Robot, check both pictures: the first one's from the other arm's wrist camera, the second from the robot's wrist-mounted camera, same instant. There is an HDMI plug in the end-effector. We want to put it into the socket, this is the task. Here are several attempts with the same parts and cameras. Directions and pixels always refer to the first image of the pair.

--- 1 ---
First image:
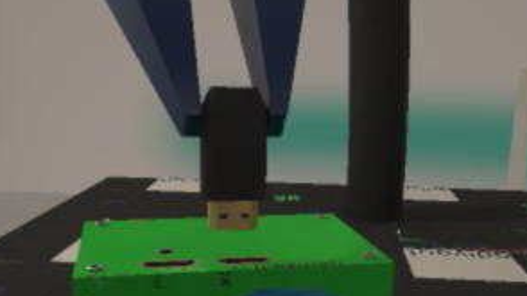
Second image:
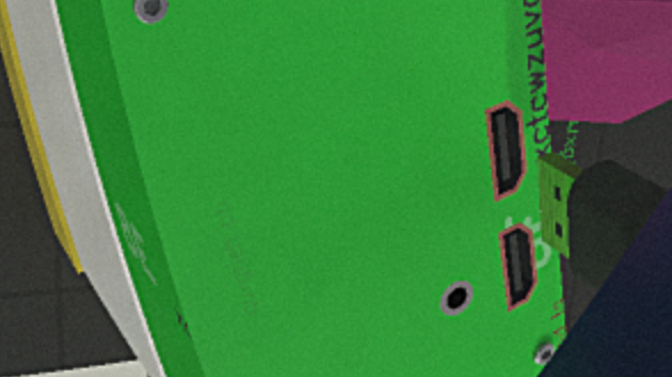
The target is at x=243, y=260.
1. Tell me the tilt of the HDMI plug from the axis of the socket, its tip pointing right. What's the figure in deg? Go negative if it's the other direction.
0
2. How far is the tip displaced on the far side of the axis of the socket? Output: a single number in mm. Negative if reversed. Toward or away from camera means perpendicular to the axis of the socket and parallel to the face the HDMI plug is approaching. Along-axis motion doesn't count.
-0.5
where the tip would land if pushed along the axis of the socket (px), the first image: x=233, y=261
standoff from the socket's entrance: 9.7 mm

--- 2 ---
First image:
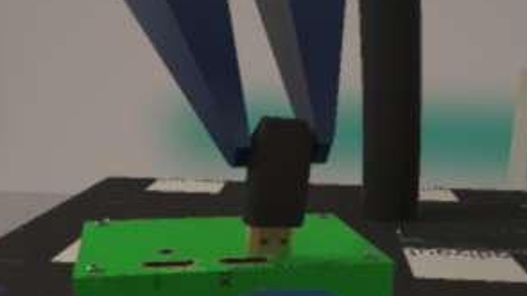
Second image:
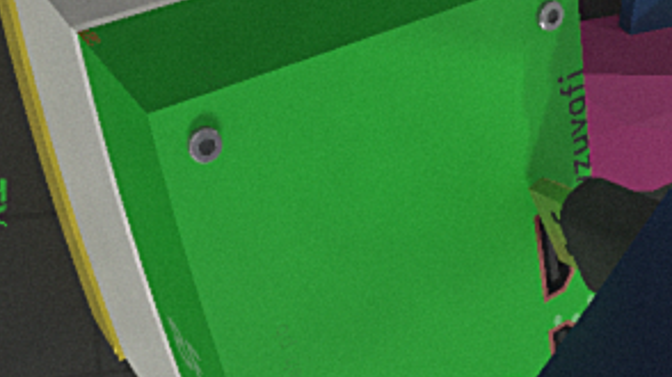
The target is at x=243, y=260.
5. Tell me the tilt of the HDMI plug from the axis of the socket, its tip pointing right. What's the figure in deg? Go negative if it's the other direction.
-5
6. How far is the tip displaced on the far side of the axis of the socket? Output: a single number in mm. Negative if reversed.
2.2
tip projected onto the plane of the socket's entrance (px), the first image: x=269, y=258
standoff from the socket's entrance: 1.5 mm
